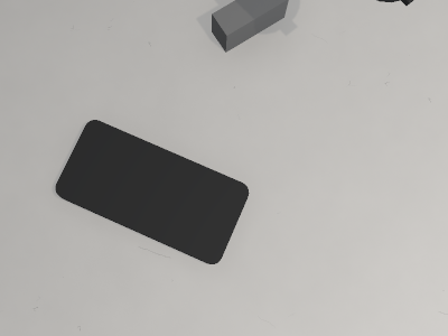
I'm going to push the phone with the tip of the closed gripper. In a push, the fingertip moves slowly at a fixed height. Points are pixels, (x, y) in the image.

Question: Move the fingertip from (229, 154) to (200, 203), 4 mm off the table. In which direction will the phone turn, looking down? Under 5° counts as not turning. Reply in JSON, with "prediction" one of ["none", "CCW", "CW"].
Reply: {"prediction": "CW"}
